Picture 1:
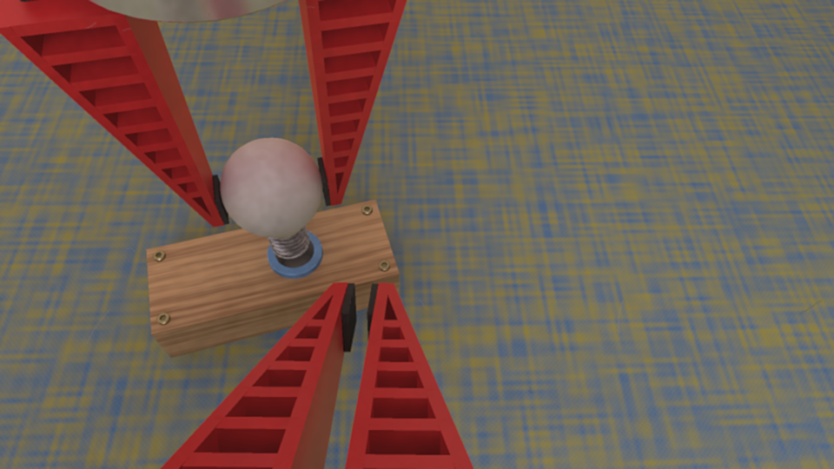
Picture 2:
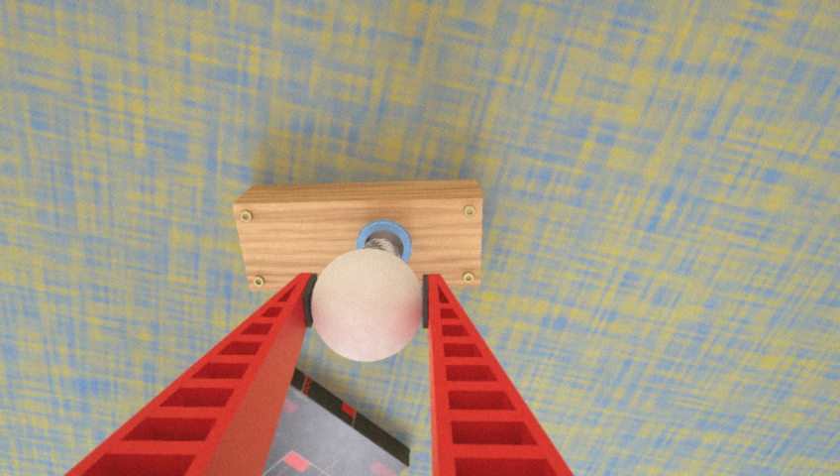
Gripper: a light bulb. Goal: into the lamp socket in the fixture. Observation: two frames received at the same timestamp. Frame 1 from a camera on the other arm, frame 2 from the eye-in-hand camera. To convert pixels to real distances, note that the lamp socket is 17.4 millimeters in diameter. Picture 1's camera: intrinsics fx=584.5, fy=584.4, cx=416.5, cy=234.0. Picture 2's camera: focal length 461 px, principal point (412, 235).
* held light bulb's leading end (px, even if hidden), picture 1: (290, 243)
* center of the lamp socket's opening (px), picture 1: (294, 251)
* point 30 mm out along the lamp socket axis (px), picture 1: (284, 212)
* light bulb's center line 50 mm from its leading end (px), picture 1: (266, 169)
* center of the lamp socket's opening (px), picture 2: (383, 248)
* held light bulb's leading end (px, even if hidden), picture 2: (380, 255)
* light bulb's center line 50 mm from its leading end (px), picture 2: (363, 321)
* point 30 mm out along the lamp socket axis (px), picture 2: (377, 283)
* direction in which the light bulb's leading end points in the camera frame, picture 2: [0.05, -0.38, 0.92]
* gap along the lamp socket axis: 6.6 mm
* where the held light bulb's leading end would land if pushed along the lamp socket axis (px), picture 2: (381, 248)
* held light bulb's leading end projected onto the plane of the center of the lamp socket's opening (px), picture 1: (292, 251)
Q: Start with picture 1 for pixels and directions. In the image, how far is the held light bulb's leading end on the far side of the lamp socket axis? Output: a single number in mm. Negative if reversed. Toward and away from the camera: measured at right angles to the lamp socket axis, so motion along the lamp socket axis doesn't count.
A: -0.1
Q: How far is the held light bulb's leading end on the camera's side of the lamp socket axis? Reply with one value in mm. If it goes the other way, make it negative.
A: 0.1
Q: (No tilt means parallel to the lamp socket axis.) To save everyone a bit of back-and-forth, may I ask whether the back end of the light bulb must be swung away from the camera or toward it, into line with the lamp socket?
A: Toward
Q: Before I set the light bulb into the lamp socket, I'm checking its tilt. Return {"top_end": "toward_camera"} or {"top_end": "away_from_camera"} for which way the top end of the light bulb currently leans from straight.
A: {"top_end": "away_from_camera"}
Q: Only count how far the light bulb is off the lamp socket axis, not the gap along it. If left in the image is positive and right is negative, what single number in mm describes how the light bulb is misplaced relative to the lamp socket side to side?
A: +0.8 mm
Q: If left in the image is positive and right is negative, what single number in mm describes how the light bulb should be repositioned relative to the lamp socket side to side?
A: -0.8 mm
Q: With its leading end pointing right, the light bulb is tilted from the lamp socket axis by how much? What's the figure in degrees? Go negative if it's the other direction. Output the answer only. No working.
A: 1
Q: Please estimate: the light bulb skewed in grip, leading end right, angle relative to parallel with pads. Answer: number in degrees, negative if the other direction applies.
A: 2
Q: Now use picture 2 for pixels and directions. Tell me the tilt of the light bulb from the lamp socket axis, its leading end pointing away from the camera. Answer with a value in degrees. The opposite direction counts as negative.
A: 1
